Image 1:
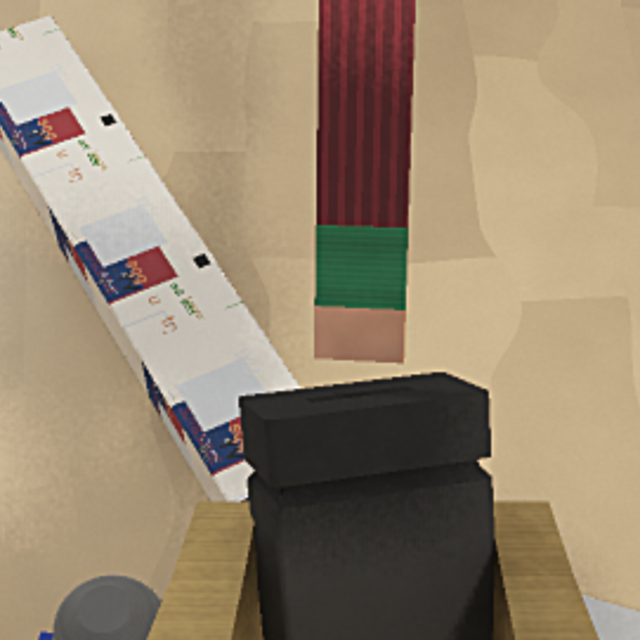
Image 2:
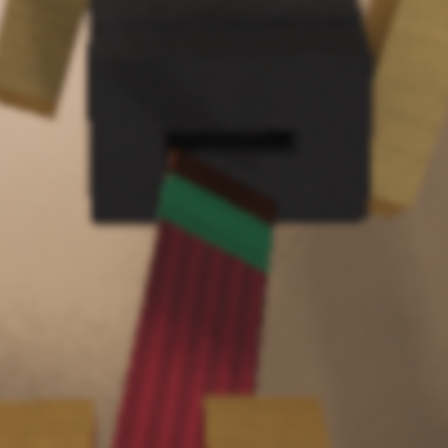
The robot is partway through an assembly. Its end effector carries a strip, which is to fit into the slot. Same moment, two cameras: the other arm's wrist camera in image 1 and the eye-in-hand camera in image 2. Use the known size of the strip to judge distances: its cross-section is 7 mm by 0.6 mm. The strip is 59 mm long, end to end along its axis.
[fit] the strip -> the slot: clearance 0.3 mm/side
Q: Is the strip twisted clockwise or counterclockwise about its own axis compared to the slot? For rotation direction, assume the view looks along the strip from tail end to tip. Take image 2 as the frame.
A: Clockwise
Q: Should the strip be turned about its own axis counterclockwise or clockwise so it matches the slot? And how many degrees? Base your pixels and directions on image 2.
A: 29.0° counterclockwise
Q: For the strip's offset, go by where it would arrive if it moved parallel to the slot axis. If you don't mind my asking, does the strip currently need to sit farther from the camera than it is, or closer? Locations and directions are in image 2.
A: closer
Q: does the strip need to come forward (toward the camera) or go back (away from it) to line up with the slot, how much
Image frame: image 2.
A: forward, 1 mm
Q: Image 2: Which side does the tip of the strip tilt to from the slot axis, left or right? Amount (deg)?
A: 5.5° right
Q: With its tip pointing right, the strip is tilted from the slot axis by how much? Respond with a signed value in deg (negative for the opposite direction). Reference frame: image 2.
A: 5.5
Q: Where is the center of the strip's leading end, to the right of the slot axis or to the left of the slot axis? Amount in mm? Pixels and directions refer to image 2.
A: 1 mm left
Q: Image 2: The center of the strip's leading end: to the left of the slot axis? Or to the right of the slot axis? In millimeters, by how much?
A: 1 mm left
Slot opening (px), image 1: [360, 394]
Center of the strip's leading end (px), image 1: [358, 360]
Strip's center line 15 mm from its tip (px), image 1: [363, 156]
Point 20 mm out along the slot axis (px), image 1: [340, 118]
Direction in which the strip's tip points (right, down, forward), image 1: [-0.03, 0.96, 0.29]
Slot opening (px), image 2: [229, 143]
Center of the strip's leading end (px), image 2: [224, 178]
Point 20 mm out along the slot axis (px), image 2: [243, 288]
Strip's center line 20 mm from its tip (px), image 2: [201, 327]
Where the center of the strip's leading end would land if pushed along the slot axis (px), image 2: [223, 162]
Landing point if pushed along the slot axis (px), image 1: [361, 391]
